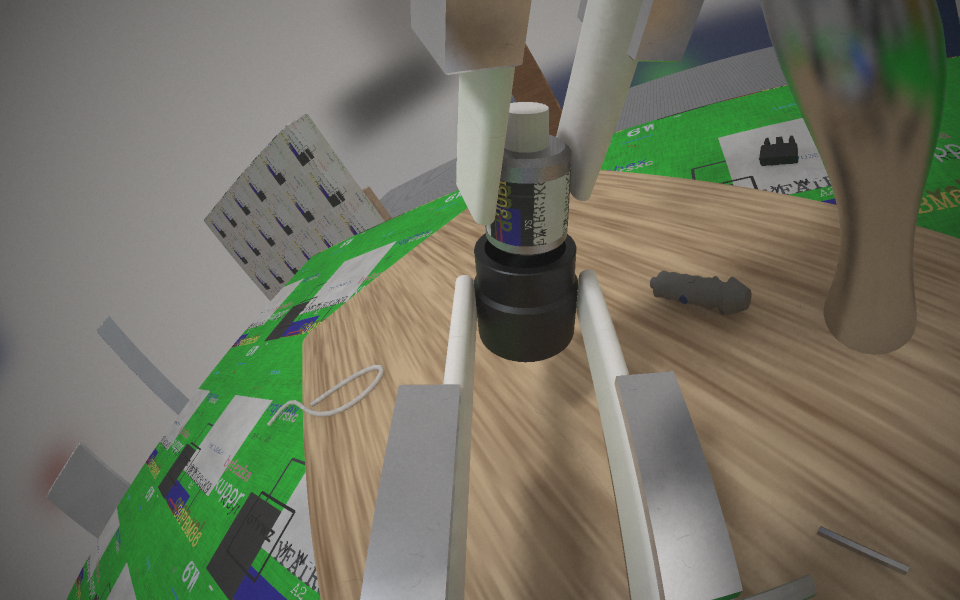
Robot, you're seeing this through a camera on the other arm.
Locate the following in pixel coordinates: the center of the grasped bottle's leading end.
x=526, y=235
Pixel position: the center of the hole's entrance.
x=525, y=245
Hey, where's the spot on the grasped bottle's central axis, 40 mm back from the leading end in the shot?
x=525, y=126
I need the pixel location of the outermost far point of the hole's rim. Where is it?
x=524, y=226
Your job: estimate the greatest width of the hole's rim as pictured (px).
82 px
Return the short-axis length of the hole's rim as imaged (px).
42 px
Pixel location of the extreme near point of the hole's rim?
x=525, y=268
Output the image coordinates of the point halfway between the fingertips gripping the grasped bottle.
x=523, y=191
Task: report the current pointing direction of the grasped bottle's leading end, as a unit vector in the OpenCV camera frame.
[0.06, 0.74, 0.67]
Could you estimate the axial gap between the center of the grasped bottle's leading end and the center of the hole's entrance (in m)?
0.0052 m
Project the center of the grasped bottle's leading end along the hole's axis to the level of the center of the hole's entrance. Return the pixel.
x=526, y=248
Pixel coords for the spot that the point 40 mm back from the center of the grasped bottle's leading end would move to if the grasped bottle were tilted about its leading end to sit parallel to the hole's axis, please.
x=522, y=124
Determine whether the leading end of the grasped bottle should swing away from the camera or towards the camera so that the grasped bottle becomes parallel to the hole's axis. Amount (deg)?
Towards, 4 deg
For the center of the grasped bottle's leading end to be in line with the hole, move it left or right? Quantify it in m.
Left, 0.0005 m
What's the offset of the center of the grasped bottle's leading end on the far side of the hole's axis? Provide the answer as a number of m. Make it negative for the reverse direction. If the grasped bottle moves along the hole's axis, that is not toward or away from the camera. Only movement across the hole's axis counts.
-0.0019
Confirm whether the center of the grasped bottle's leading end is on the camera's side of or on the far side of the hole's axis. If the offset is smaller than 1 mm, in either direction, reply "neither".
Camera's side
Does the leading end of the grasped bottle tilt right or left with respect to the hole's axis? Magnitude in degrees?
Left, 1 deg
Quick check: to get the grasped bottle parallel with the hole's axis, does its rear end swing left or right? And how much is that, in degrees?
Left, 1 deg
